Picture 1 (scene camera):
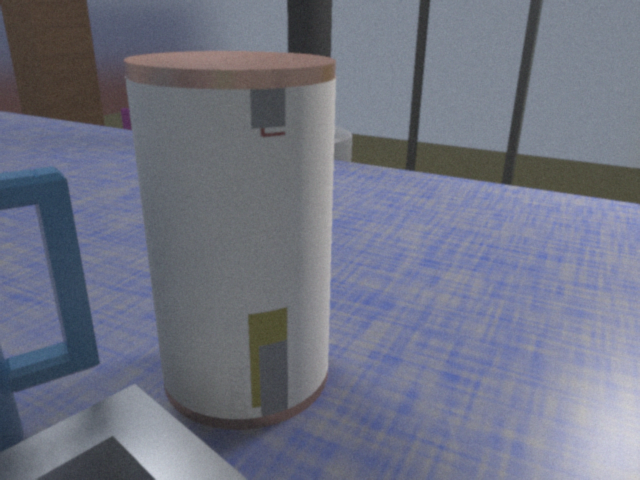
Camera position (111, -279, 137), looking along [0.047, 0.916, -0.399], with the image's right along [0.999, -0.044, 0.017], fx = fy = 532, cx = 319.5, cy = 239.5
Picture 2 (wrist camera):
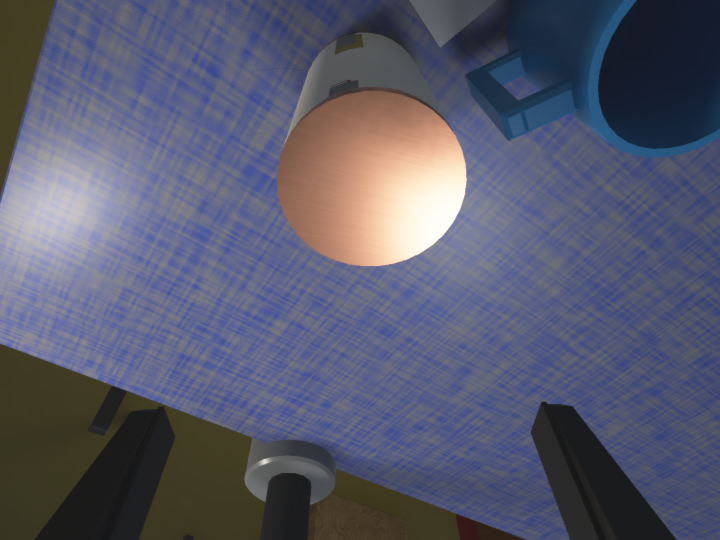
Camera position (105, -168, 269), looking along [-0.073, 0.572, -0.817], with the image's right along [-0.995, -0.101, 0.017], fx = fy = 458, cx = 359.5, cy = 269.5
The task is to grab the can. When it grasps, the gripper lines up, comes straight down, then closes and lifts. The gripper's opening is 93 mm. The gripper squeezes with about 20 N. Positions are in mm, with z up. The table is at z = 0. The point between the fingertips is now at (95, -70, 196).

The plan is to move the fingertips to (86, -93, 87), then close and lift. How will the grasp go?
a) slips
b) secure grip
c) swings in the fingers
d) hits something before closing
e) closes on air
b

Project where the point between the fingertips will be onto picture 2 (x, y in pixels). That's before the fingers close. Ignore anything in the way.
(377, 168)

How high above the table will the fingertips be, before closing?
87 mm

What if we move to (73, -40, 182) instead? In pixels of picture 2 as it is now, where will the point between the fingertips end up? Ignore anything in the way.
(413, 445)

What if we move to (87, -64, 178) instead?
(379, 381)

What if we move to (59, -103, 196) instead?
(530, 330)

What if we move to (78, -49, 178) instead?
(399, 415)
